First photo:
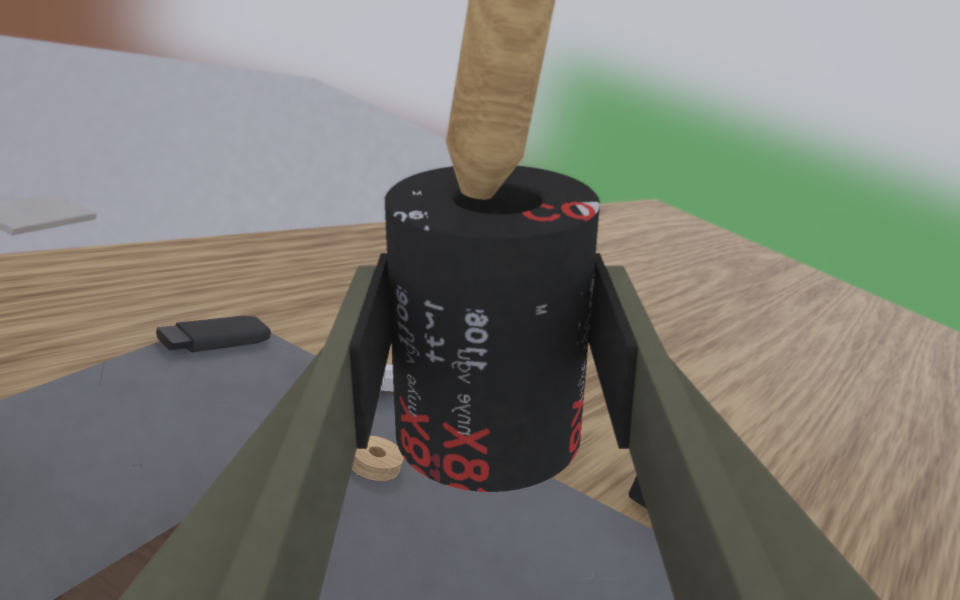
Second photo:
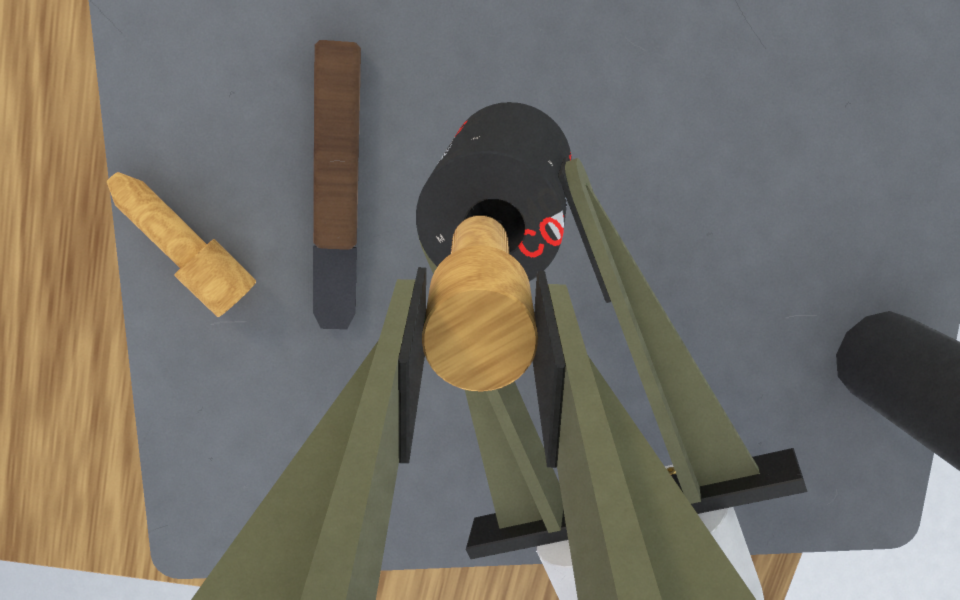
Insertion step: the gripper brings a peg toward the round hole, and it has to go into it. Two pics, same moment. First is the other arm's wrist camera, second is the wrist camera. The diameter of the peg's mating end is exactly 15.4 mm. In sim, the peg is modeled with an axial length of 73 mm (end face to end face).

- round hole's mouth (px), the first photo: (498, 197)
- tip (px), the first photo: (476, 193)
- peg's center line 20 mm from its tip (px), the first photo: (495, 92)
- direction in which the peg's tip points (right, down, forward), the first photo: [-0.17, 0.89, 0.42]
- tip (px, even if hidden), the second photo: (480, 232)
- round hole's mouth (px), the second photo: (494, 228)
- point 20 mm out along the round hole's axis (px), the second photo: (485, 256)
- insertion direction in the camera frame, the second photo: [0.14, -0.46, 0.88]
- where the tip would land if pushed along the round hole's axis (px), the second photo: (480, 231)
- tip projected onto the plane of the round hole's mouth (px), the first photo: (476, 196)

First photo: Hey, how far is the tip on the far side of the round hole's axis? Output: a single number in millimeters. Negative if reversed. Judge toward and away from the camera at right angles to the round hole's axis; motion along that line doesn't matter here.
+0.4

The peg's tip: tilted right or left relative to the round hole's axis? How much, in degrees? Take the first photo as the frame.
10° left

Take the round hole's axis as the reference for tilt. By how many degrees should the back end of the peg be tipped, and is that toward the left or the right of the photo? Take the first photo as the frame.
10°, toward the left.

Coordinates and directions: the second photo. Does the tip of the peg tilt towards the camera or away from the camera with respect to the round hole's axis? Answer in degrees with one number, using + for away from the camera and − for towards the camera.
+7

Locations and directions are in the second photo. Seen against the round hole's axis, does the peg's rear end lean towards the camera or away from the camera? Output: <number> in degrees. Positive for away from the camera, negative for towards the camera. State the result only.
-7
